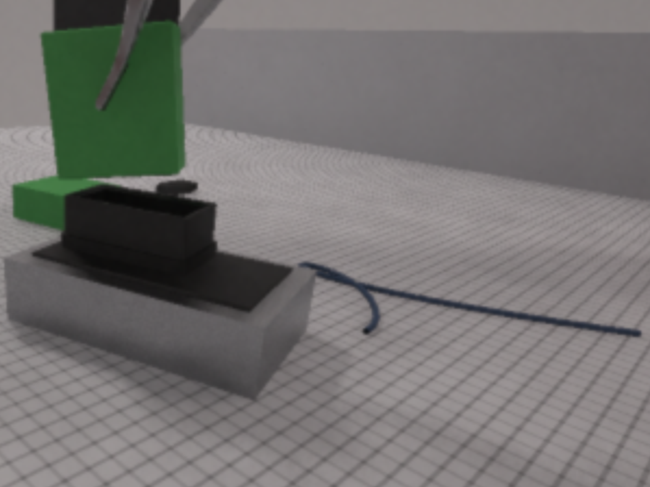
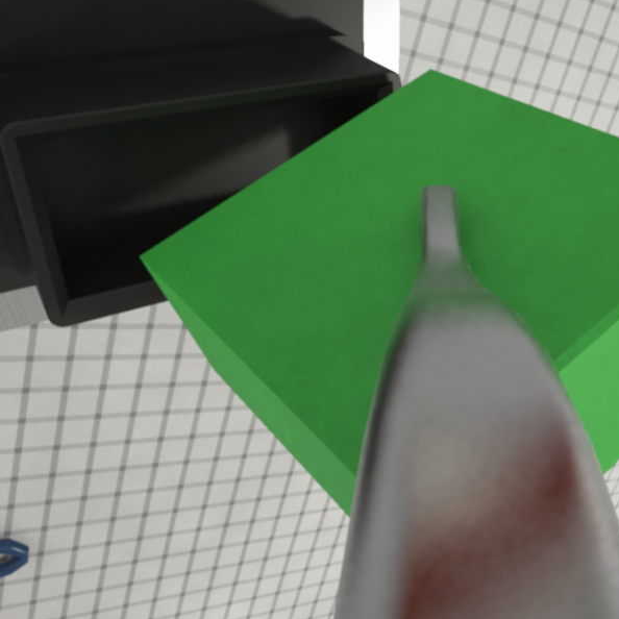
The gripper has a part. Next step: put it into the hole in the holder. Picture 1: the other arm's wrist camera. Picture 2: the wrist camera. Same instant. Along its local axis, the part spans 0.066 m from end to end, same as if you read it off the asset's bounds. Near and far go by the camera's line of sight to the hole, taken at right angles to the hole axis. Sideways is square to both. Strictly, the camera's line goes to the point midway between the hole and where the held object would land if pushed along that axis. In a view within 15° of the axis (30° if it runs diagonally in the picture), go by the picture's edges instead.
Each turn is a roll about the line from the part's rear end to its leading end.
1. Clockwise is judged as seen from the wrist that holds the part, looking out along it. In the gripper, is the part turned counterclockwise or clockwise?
Counterclockwise
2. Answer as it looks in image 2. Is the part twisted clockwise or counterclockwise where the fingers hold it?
Counterclockwise
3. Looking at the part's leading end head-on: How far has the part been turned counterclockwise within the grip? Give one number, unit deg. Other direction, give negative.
-18.0
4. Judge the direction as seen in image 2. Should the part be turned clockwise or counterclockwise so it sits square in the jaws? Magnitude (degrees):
Clockwise, 18.0°
